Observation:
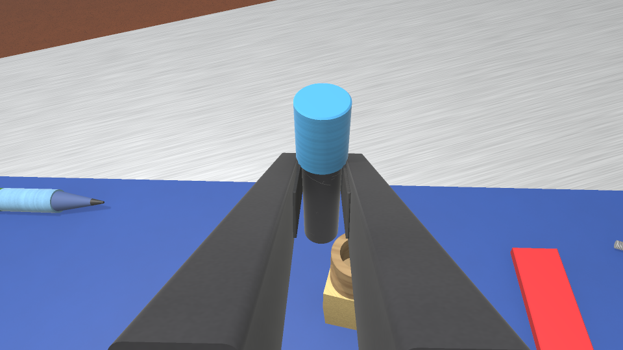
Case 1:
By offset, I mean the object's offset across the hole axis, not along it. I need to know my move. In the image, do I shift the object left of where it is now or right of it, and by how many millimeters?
Right of it, 17.0 mm
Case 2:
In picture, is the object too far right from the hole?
No
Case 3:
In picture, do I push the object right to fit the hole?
Yes
